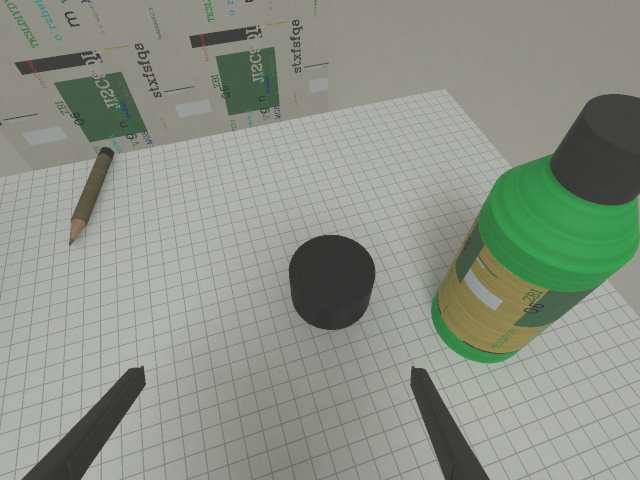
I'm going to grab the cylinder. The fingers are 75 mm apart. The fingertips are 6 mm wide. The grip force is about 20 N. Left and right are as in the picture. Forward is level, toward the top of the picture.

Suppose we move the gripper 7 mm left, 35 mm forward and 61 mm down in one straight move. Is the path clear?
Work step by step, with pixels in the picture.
Path of the gripper's tip: [278, 375] to [279, 336]
Height above the table: 97 mm to 36 mm
Nothing is in the way.
Answer: Yes.
